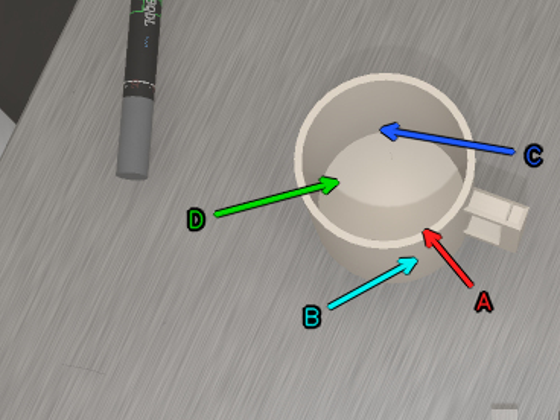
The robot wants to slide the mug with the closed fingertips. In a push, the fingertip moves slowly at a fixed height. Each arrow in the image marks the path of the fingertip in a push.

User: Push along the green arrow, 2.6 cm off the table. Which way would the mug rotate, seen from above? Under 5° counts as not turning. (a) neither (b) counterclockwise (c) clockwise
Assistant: c
